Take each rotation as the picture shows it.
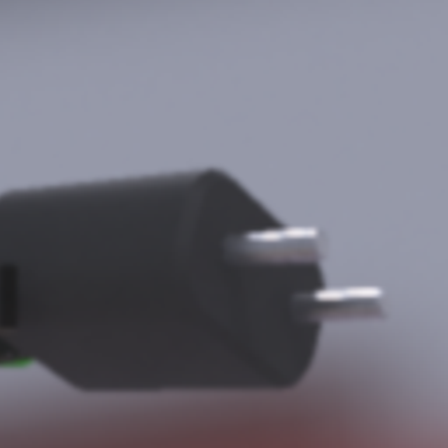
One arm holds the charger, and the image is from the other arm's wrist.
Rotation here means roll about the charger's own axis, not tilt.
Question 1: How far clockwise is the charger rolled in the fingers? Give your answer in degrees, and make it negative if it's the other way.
+25

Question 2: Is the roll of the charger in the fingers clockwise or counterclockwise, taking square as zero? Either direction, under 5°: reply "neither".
clockwise
